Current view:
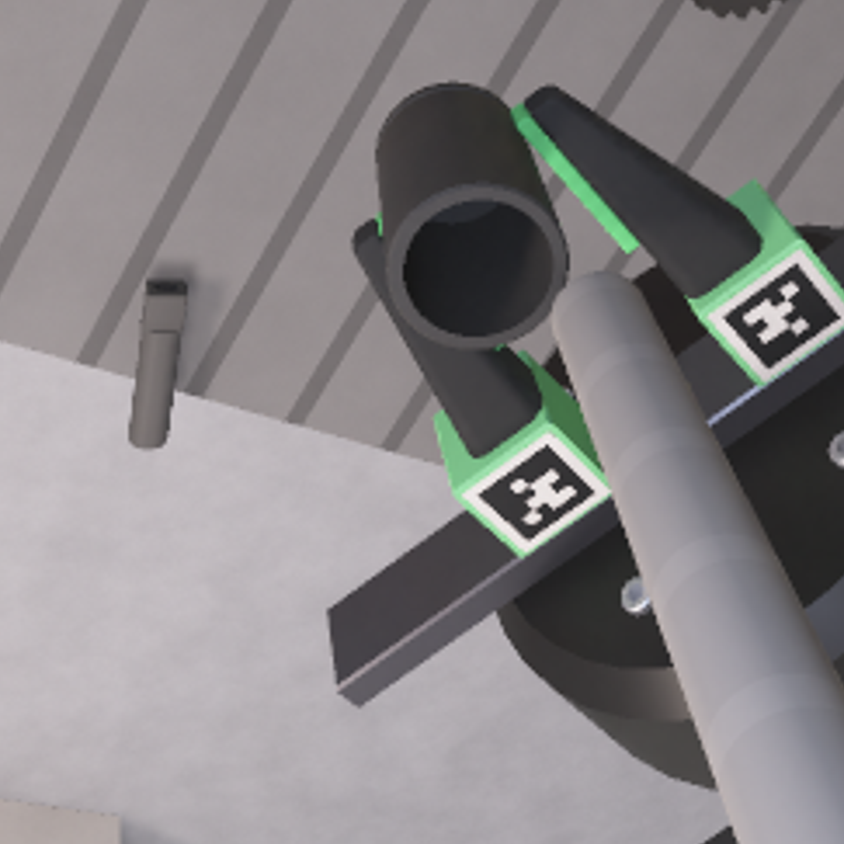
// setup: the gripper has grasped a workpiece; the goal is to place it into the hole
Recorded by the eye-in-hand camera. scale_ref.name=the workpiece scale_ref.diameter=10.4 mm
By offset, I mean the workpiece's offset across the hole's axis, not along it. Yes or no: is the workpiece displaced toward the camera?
No
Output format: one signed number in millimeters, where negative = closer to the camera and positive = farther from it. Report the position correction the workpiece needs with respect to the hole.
-8.4
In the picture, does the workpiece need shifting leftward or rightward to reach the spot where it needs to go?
It needs shifting leftward.
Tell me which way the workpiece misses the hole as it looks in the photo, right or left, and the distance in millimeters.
Right, 10.7 millimeters
